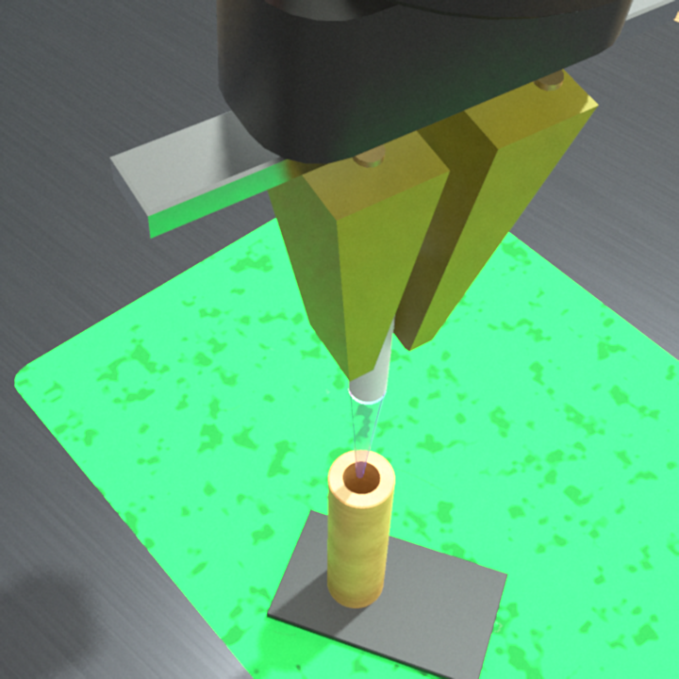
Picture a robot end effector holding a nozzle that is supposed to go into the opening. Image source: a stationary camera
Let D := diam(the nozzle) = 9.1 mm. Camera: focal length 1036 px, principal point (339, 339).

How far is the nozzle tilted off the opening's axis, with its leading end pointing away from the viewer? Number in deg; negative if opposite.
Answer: 4

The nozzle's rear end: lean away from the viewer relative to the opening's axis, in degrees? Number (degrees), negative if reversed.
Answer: -4

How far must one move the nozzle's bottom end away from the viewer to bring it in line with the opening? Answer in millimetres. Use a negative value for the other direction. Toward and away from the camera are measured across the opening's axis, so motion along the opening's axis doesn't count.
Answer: -0.2

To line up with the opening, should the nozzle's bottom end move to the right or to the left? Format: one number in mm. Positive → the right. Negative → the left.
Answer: 0.5

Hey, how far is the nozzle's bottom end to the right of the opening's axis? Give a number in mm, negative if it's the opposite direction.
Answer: -0.5

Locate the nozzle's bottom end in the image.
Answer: (359, 475)

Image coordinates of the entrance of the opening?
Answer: (361, 477)

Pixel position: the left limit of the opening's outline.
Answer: (342, 476)

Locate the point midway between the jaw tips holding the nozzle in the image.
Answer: (370, 335)

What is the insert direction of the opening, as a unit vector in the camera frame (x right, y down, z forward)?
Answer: [-0.01, 0.61, 0.79]

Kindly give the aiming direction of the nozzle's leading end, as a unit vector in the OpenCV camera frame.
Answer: [-0.02, 0.56, 0.83]

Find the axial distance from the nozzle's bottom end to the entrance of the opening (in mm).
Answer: 1.1

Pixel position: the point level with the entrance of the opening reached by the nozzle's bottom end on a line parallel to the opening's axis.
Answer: (359, 477)

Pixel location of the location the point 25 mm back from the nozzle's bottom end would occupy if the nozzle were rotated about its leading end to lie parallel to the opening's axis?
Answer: (362, 425)
